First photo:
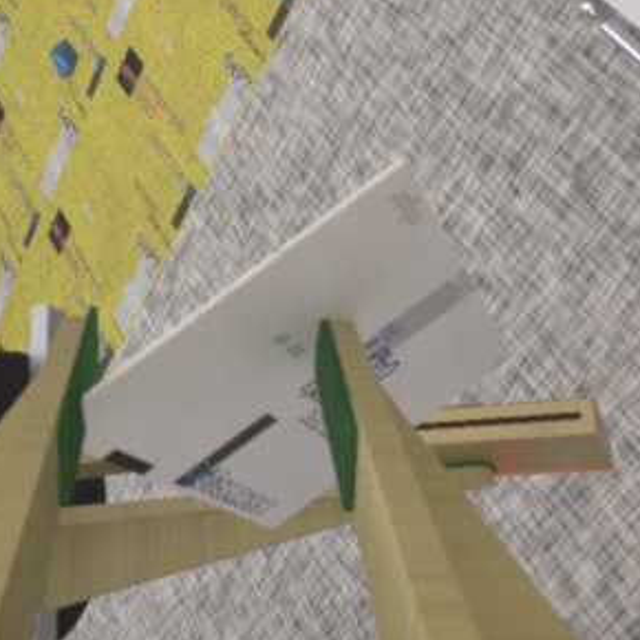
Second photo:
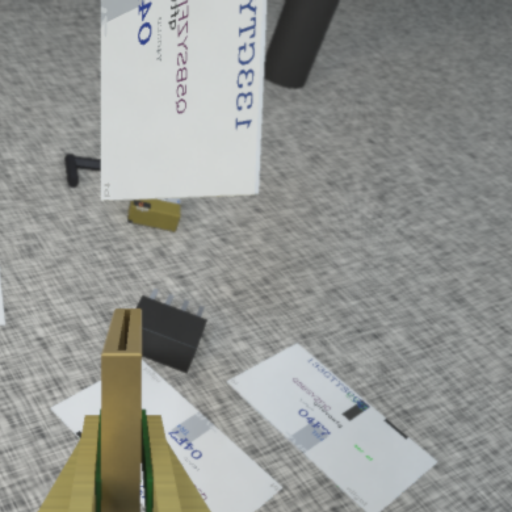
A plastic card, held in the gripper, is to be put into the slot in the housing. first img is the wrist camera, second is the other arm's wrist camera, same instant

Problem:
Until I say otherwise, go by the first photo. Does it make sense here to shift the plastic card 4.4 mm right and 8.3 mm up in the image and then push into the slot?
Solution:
Not yet. Turn the plastic card 32 degrees clockwise, as seen from its tail end. Then make that move, and guide it straight in.
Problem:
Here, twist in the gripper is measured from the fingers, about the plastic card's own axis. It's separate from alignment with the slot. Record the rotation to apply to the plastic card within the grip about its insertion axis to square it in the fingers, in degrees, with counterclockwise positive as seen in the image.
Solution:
-32°
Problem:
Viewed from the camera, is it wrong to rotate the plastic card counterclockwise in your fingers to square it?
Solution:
Yes
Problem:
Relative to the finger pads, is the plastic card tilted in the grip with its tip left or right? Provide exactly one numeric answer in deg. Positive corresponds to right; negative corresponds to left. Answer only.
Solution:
23
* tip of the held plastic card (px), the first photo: (390, 441)
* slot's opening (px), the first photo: (440, 425)
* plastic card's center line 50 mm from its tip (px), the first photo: (308, 373)
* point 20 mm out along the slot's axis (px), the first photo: (419, 403)
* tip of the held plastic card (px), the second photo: (167, 198)
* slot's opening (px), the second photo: (125, 326)
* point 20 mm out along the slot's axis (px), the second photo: (125, 232)
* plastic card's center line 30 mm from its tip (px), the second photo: (169, 39)
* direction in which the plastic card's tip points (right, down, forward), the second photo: [0.00, 0.98, 0.20]
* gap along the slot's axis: 27.0 mm
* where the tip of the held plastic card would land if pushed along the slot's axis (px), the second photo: (164, 330)
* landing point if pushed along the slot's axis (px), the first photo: (422, 468)
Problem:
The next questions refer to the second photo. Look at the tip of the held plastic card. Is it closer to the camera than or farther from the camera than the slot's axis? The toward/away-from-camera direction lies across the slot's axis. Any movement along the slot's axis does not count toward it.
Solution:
closer
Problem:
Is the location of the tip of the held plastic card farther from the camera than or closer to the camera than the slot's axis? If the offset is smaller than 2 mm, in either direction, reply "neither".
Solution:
closer
